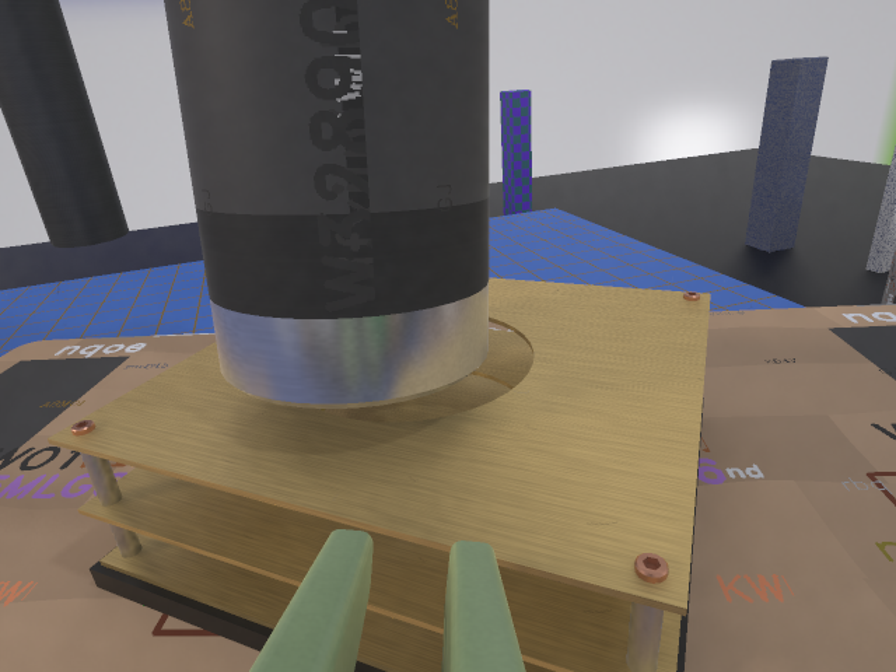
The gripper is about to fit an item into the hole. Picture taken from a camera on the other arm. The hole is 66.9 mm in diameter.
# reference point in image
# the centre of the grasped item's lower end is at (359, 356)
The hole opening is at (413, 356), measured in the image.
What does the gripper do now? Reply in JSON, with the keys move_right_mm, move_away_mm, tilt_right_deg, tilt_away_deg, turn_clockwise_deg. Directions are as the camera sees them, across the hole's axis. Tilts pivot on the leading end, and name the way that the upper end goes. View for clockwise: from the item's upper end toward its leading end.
{"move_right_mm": 14.4, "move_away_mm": 12.4, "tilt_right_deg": -4, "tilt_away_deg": -6, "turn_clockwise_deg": 0}
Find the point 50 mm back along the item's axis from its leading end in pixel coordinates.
(343, 149)
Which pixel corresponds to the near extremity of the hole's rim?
(427, 419)
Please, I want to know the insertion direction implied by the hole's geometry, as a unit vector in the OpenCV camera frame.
[0.07, 0.91, 0.42]
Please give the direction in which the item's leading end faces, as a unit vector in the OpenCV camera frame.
[0.02, 0.95, 0.31]
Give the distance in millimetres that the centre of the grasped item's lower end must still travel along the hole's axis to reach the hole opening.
8.0 mm
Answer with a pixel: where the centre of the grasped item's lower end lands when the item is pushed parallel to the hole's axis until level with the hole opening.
(363, 384)
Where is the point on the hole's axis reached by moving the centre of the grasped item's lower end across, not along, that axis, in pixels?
(411, 330)
